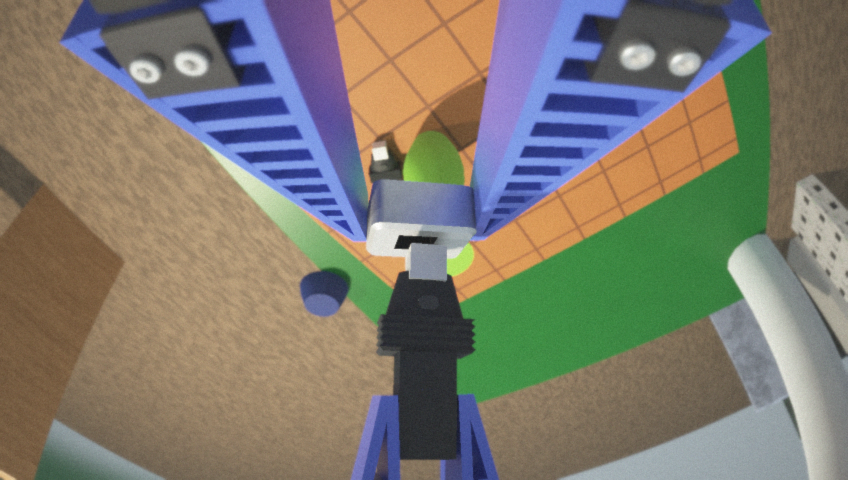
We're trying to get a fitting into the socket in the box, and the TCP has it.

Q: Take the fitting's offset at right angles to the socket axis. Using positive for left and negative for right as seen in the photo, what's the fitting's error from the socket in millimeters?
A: -3.4 mm
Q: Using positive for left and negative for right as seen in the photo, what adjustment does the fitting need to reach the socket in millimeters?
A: +3.4 mm
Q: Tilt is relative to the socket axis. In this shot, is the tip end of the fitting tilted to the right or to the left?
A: It's tilted to the right.
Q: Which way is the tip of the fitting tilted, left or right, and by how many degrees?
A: Right, 2 degrees
